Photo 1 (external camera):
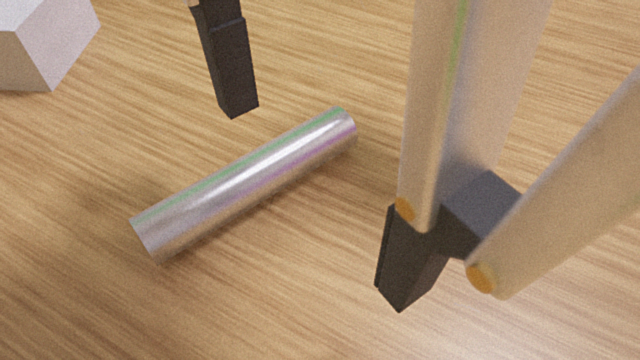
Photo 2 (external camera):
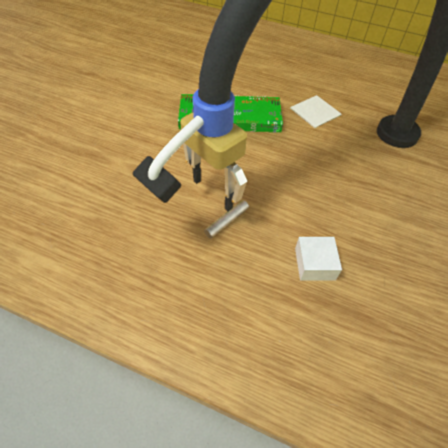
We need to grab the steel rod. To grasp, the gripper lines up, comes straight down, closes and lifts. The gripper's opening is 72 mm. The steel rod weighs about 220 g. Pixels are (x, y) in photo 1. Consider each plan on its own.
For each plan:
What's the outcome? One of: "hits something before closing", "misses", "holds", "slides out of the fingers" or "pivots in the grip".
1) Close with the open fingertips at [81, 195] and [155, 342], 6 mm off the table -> misses
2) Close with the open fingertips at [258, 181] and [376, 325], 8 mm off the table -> hits something before closing
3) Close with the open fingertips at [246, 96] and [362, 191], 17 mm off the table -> slides out of the fingers
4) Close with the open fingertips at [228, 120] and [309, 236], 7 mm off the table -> holds
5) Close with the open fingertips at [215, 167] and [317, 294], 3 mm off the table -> holds
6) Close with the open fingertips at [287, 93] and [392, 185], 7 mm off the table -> holds
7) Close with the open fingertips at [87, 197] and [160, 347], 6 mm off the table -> misses
